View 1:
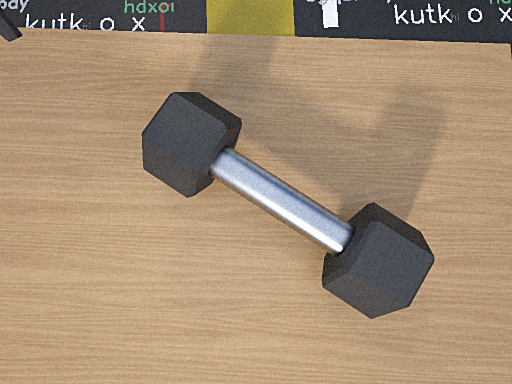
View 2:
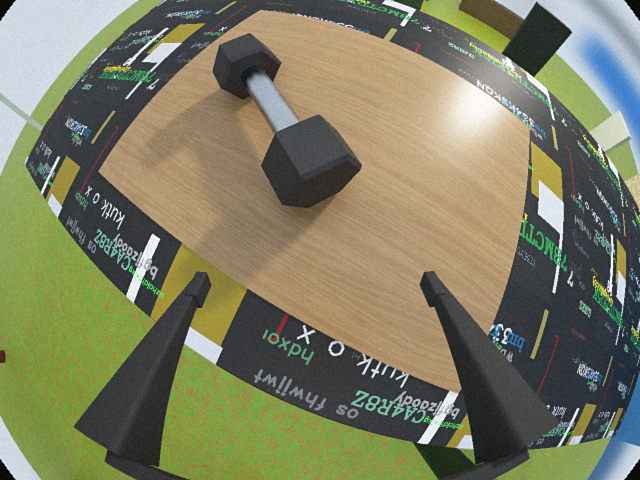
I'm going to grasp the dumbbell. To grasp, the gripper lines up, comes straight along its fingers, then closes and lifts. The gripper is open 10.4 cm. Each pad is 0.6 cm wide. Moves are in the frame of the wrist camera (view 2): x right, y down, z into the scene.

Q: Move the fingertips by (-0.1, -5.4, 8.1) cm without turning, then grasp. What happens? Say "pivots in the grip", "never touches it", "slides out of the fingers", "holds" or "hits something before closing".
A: slides out of the fingers

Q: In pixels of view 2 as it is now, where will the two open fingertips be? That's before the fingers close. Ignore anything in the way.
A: (252, 197) and (379, 197)

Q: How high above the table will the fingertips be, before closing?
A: 0.4 cm

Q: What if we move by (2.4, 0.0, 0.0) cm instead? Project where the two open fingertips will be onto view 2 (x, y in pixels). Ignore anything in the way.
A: (256, 281) and (461, 276)

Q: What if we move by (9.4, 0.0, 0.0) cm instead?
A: (403, 279) and (539, 268)

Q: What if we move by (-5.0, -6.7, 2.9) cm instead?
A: (168, 169) and (319, 159)

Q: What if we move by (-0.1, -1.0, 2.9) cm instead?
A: (228, 255) and (401, 255)
